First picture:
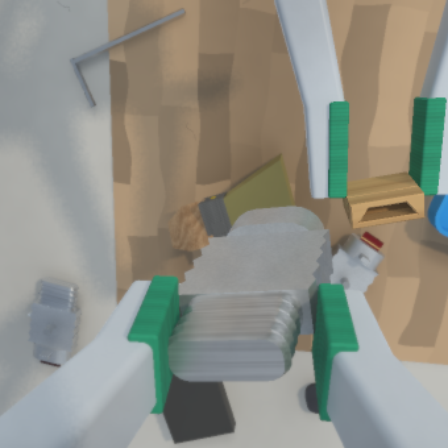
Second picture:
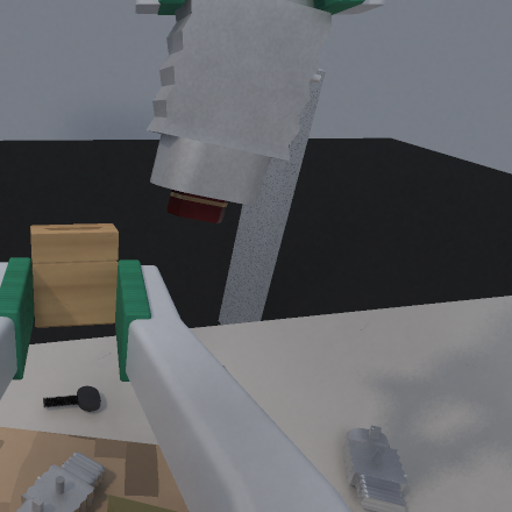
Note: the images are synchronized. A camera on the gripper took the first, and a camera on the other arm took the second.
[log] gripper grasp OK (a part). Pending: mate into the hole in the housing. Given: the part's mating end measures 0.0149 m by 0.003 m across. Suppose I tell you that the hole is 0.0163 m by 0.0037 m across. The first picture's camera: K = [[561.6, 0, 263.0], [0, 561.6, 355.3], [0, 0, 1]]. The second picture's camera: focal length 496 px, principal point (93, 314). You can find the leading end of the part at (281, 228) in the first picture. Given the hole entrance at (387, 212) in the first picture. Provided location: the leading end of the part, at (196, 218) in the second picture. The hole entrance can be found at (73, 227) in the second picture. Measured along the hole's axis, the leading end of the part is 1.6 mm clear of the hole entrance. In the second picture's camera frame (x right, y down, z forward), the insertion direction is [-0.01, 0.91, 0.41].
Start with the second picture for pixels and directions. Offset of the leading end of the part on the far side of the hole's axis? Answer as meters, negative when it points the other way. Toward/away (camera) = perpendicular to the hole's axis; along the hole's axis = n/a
0.0063
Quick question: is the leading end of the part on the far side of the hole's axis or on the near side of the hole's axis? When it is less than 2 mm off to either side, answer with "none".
far side
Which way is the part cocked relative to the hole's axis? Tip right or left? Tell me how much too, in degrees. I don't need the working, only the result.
left, 10°
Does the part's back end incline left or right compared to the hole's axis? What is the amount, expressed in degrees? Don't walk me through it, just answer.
right, 10°
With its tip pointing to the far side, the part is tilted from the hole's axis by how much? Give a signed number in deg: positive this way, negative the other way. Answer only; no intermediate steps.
-5
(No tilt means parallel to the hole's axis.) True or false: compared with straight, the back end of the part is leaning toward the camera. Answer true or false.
false
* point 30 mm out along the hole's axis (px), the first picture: (409, 251)
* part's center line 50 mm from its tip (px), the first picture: (242, 320)
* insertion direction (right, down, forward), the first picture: [0.01, -0.53, 0.85]
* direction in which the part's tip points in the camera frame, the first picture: [0.20, -0.57, 0.79]
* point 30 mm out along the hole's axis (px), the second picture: (73, 91)
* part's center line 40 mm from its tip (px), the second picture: (245, 39)
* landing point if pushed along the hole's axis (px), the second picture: (195, 225)
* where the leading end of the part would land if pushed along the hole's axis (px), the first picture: (281, 227)
